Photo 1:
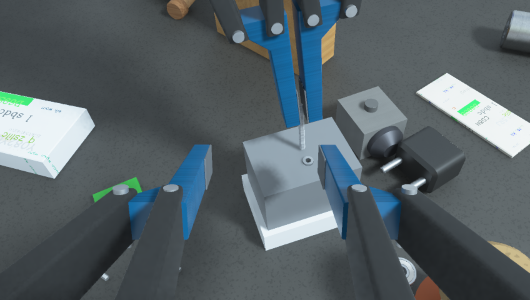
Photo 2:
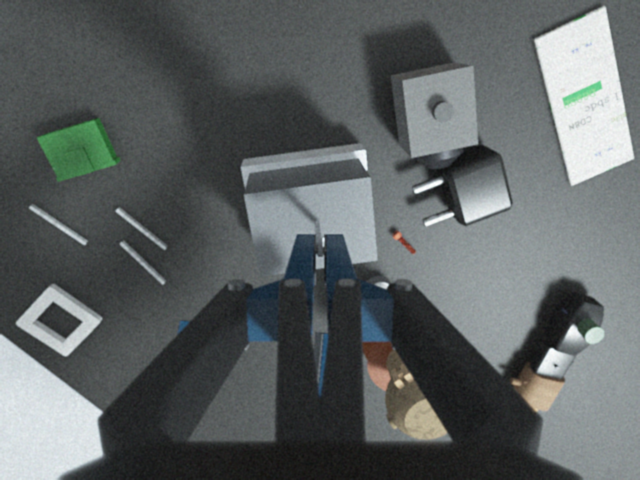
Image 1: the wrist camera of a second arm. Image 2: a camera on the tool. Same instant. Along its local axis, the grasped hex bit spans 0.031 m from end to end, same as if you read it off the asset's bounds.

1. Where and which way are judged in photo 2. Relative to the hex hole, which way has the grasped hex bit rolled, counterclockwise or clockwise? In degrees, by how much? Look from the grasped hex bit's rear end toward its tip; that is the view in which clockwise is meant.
Unclear from this view: probably between 28.0 deg clockwise and 9.0 deg counterclockwise. A closer look or another angle would help.

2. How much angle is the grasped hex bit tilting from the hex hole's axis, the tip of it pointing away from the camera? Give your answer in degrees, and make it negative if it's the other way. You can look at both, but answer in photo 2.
1.4

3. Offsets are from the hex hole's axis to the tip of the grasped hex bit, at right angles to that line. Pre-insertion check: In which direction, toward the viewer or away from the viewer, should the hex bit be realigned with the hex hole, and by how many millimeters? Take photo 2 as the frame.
Away from the viewer, 9 mm

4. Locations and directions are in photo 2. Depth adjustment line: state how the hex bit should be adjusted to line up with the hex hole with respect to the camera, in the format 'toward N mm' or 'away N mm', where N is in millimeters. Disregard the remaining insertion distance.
away 9 mm
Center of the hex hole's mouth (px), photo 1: (308, 160)
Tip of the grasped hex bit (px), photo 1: (302, 147)
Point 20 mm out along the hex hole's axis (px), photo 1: (308, 134)
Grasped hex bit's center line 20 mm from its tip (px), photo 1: (301, 121)
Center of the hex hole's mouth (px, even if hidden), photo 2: (319, 242)
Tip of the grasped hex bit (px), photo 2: (317, 223)
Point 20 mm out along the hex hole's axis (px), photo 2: (323, 262)
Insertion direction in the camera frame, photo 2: [-0.07, -0.40, 0.92]
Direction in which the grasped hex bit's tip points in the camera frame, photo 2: [-0.04, -0.38, 0.92]
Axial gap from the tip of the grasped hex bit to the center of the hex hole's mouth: 0 mm
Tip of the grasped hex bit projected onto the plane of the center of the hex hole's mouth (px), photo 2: (317, 223)
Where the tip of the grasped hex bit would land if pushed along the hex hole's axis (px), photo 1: (302, 148)
